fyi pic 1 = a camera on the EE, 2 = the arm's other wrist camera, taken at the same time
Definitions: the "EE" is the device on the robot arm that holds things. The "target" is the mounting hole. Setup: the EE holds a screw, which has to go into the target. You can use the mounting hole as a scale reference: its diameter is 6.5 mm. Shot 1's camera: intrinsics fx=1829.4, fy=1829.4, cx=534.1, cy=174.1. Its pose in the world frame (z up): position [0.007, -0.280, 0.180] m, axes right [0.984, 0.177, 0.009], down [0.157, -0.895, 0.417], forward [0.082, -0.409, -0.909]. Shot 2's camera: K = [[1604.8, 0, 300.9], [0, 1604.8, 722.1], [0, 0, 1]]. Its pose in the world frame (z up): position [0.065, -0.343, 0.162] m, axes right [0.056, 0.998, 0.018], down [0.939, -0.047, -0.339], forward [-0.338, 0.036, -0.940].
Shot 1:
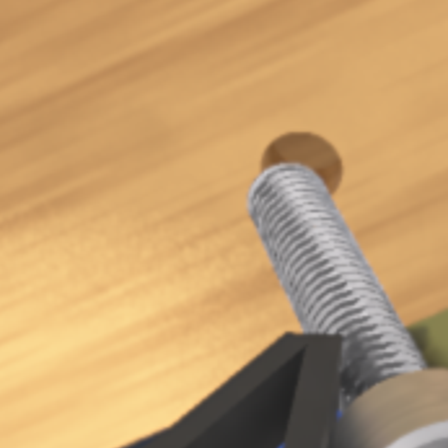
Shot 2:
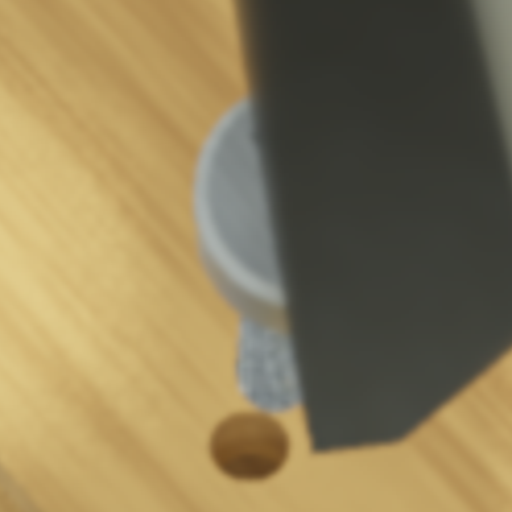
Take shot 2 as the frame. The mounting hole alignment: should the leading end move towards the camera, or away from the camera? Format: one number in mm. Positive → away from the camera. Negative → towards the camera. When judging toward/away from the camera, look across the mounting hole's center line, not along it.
-1
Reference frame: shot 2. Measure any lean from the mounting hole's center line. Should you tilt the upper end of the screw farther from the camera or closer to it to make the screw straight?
farther
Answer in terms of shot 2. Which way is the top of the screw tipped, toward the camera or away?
toward
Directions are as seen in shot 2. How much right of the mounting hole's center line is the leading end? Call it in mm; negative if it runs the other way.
+2
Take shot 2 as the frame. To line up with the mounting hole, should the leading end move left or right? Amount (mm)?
Left, 2 mm
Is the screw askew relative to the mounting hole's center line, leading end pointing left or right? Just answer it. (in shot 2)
Left
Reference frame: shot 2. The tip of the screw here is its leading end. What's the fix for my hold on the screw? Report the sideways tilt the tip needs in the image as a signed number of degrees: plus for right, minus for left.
2°
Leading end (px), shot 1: (285,197)
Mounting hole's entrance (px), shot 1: (301,169)
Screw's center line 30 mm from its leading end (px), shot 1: (397,415)
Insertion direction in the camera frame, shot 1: [-0.01, -0.42, 0.91]
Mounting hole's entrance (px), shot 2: (249,445)
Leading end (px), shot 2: (275,374)
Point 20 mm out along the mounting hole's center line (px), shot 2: (246,297)
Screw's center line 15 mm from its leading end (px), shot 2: (285,322)
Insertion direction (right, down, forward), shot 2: [-0.02, 0.34, 0.94]
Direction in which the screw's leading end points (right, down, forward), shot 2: [-0.06, 0.01, 1.00]
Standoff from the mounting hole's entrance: 10 mm
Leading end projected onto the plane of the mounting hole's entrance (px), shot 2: (275,439)
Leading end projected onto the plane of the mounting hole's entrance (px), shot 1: (299,145)
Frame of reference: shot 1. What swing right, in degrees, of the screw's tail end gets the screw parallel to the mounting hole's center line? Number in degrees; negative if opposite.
-19
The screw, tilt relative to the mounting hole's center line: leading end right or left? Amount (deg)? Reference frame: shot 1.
Left, 19°
